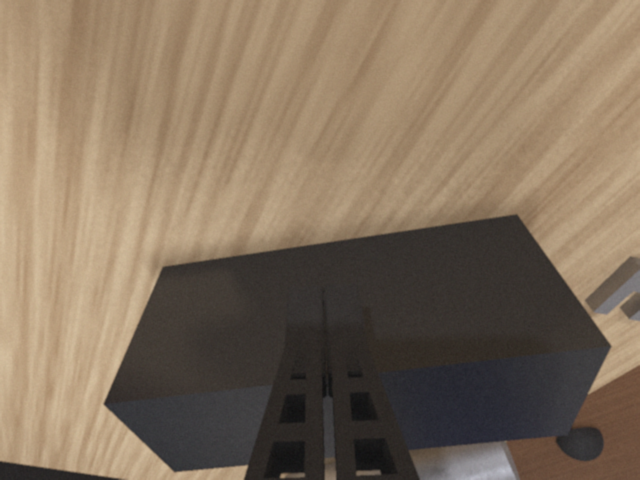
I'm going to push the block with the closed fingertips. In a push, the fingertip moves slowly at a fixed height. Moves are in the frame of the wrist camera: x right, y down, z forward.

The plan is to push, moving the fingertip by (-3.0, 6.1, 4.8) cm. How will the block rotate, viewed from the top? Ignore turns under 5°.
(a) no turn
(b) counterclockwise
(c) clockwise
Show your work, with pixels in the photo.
The push goes from (324, 297) to (244, 434).
In the photo, it goes mostly down.
The center of mass is at (346, 343). Projected to the push's height, it's at (351, 408).
The push's line passes left of the center of mass.
Pushing down, left of the center of mass, turns it counterclockwise.
Answer: b

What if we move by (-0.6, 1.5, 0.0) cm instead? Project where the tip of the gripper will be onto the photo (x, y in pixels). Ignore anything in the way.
(301, 355)

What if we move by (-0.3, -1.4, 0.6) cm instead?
(312, 245)

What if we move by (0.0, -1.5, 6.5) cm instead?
(322, 240)

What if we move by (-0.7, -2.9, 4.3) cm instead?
(304, 204)

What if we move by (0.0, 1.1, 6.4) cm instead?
(322, 301)

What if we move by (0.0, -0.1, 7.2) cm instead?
(322, 271)

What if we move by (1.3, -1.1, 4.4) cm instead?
(357, 252)
